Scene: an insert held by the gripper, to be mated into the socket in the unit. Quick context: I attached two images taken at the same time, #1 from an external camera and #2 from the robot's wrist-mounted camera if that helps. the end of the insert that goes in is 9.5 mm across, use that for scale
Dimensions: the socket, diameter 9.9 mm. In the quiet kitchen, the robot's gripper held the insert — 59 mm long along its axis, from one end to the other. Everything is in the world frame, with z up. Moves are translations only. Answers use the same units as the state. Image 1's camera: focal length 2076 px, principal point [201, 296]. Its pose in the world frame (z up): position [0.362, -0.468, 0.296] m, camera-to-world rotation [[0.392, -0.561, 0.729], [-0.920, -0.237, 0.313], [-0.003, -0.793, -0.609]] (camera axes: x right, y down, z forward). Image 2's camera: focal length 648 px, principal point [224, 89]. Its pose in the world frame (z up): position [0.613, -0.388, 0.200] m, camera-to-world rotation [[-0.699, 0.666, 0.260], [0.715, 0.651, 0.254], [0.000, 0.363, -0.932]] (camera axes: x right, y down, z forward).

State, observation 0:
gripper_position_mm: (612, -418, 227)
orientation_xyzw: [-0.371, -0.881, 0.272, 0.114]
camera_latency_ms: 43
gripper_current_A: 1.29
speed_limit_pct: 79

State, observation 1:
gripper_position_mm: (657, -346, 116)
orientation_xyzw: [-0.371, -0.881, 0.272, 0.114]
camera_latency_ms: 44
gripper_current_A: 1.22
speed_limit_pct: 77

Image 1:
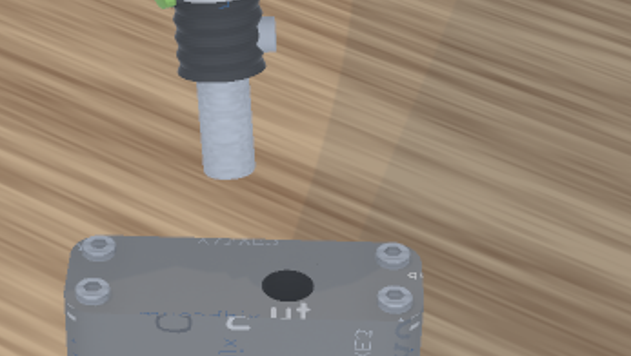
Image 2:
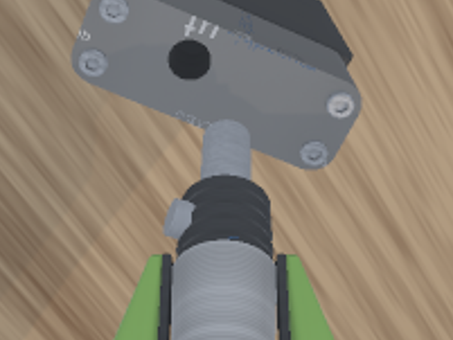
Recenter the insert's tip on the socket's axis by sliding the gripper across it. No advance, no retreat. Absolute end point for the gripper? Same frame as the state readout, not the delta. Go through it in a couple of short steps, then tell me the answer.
Now at (657, -346, 116)
Move by (0, -12, 0)
x: 657 + 0 = 657
y: -346 - 12 = -358
z: 116 + 0 = 116
=> (657, -358, 116)
